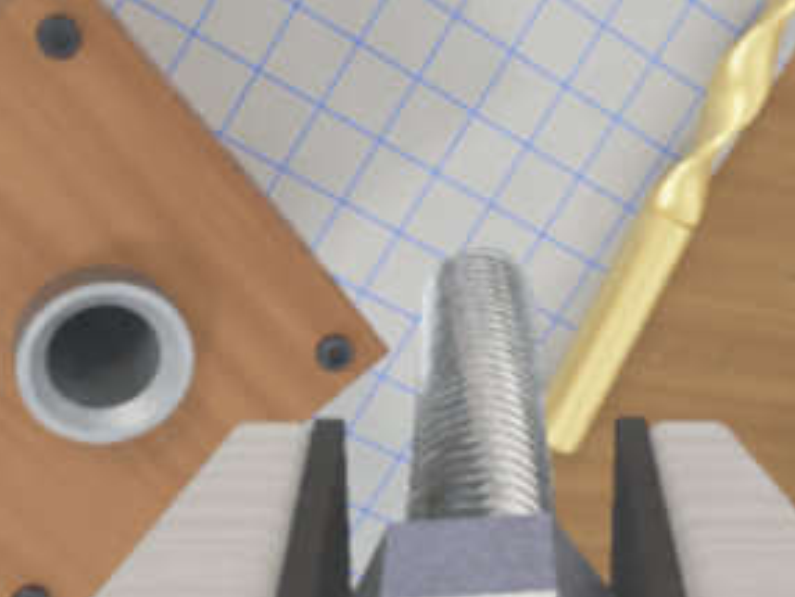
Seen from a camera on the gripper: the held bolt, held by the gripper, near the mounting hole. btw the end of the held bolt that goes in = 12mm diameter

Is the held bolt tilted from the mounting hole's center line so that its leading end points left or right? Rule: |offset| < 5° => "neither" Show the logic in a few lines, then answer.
Leading end at (479, 297)
50 mm back along its center line: (480, 544)
If it were straight, that would be at (704, 526)
The difference has a component of 210.6 px left
At about 12.1 px/mm, that's 210.6 / 12.1 = 17.4 mm
Its back end leans asin(17.4 / 50) = 20° that way, so its leading end points right
Answer: Right

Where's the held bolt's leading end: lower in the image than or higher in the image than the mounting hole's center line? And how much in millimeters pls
11.3 mm higher

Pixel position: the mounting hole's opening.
(106, 364)

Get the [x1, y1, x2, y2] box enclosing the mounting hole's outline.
[47, 310, 164, 416]

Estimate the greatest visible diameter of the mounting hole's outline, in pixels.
118

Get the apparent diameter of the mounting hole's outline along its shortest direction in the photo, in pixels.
104

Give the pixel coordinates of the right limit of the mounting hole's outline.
(164, 356)

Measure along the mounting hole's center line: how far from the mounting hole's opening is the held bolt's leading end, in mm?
21.1 mm

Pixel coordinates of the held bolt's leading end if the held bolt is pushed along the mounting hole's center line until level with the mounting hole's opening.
(417, 234)
